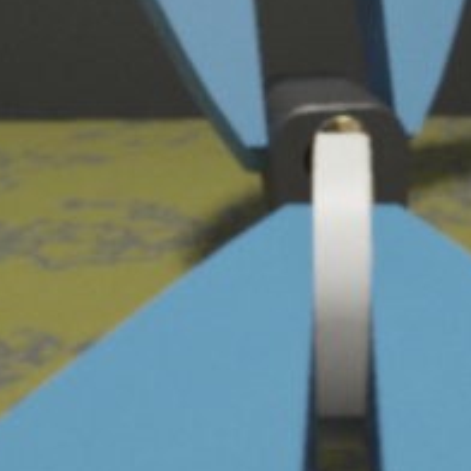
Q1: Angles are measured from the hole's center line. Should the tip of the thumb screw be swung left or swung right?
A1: It should be swung left.

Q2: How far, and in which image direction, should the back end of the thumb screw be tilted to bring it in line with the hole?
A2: 9° to the right

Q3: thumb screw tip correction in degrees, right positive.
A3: -9

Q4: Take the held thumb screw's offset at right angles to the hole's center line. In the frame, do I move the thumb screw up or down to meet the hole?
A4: down

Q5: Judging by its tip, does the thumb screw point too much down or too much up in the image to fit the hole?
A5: up

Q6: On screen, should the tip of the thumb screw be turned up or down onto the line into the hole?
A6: down

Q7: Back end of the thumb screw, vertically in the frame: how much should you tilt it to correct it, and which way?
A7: 12°, up
